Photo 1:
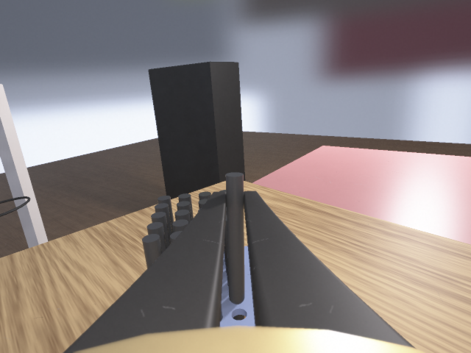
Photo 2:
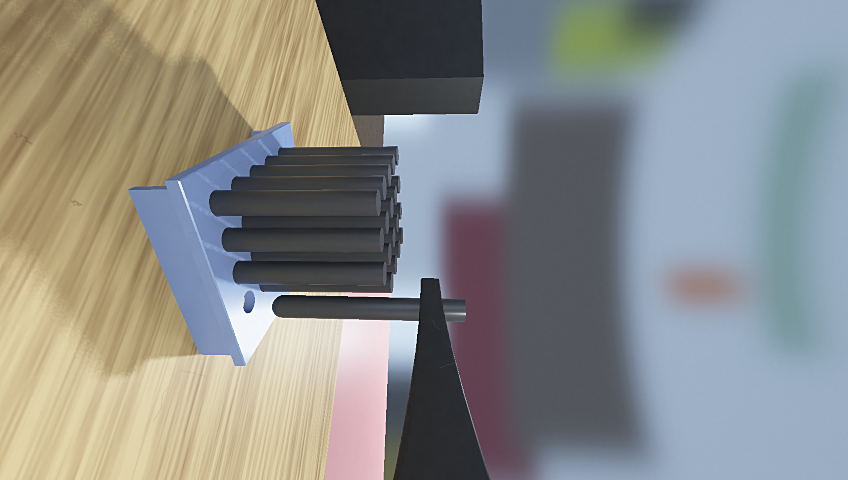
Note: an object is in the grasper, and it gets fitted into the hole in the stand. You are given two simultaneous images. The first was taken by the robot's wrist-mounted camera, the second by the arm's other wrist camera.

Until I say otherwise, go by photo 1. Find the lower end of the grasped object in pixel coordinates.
[237, 302]

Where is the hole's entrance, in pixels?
[239, 314]

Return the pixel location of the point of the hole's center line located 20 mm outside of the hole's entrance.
[237, 285]

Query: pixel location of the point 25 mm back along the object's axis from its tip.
[236, 262]

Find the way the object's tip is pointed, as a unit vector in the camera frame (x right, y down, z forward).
[0.02, 0.97, 0.26]

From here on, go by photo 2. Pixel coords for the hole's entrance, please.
[249, 302]

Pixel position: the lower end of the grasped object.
[272, 306]

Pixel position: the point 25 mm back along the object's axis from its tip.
[338, 307]

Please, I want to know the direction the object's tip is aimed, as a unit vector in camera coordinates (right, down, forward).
[-1.00, -0.03, -0.01]

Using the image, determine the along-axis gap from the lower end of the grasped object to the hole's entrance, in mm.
11

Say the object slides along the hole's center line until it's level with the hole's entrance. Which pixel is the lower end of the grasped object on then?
[244, 305]

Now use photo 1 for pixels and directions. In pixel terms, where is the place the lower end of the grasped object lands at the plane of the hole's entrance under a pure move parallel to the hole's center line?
[238, 318]

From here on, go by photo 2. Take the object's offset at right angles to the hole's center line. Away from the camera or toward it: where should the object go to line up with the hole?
Away from it

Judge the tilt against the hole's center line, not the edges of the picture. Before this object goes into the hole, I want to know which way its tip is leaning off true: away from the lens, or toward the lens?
Toward the lens

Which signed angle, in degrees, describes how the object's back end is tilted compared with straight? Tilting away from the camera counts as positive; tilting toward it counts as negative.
+4°

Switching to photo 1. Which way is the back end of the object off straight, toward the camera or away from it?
Away from the camera, by 3°.

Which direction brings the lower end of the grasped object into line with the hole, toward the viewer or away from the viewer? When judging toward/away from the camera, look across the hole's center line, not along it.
away

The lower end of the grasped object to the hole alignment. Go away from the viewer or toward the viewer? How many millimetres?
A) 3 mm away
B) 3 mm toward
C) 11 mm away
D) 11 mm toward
A
